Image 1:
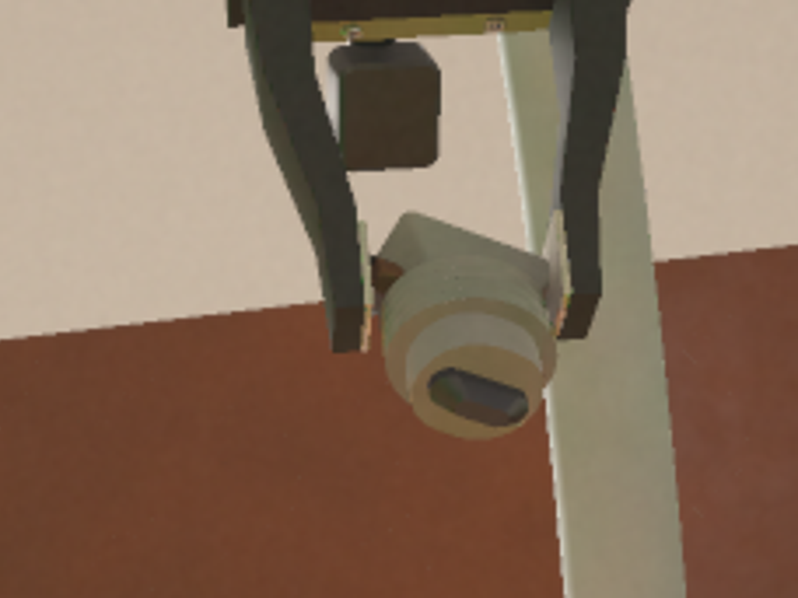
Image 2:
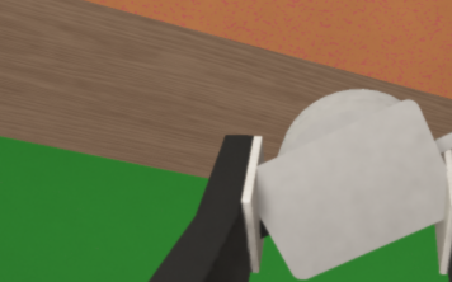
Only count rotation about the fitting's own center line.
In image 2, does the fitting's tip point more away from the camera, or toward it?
away
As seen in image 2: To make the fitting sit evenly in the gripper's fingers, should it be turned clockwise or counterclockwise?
clockwise
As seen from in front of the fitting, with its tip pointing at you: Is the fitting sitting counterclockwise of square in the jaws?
no
